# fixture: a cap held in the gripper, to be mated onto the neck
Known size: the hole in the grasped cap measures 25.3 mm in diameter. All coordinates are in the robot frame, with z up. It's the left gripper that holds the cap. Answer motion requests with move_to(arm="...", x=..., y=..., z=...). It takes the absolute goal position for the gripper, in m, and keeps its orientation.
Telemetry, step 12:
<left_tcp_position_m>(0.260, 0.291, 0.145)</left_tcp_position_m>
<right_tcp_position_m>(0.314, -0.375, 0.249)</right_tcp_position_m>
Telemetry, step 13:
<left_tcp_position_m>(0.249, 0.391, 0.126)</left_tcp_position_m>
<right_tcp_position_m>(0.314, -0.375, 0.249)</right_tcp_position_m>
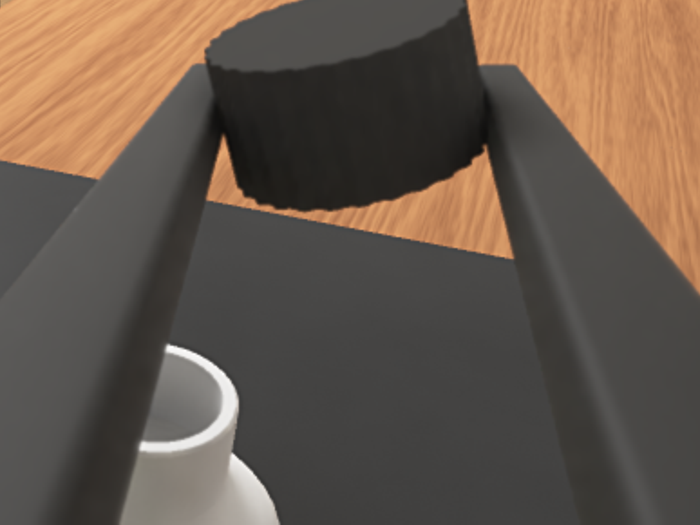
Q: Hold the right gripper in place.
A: move_to(arm="right", x=0.314, y=-0.375, z=0.249)
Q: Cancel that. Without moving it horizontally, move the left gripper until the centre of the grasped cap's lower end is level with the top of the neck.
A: move_to(arm="left", x=0.249, y=0.391, z=0.085)
